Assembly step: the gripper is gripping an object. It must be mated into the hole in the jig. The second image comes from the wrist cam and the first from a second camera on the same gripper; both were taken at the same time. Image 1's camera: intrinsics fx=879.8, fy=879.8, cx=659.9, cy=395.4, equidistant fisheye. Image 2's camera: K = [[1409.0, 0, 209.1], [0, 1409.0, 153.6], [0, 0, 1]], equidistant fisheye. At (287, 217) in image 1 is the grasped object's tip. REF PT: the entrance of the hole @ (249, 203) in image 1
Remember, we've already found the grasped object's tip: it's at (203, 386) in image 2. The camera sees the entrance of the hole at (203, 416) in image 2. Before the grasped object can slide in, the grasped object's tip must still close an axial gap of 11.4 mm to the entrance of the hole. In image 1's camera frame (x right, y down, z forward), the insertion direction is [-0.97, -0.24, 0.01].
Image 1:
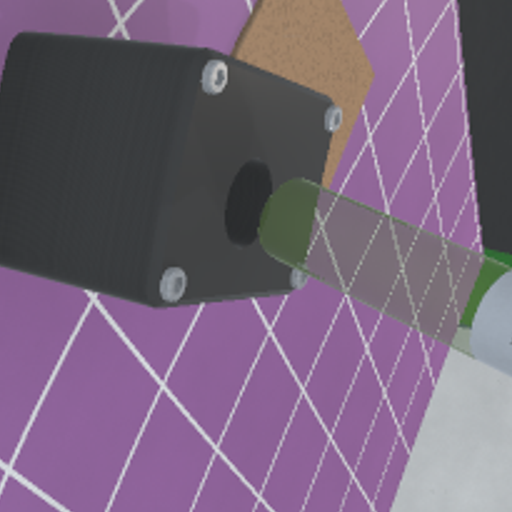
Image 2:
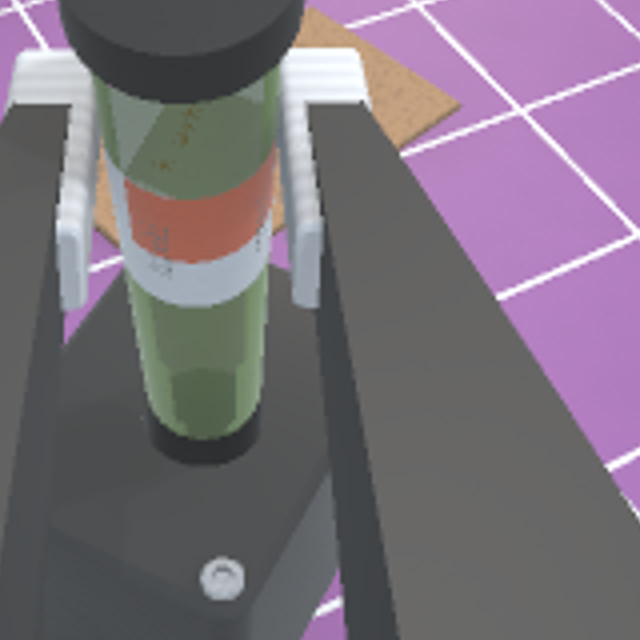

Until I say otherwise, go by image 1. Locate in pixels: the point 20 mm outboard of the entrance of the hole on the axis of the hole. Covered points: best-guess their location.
(327, 219)
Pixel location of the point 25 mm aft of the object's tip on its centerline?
(369, 255)
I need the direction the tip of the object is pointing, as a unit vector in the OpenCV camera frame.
[-0.87, -0.41, 0.28]
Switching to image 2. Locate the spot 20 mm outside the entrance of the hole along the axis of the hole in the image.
(202, 340)
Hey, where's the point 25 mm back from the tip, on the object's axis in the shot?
(200, 332)
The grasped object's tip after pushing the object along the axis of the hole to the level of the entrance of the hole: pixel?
(204, 428)
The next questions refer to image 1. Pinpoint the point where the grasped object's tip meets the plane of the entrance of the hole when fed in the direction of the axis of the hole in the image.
(243, 208)
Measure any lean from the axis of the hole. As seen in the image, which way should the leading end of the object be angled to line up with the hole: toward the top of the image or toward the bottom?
bottom
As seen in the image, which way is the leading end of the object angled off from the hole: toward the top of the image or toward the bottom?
top
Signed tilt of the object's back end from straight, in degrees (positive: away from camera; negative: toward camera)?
-17°
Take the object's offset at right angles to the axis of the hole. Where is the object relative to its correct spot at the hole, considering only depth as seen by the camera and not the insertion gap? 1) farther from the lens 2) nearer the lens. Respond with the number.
2
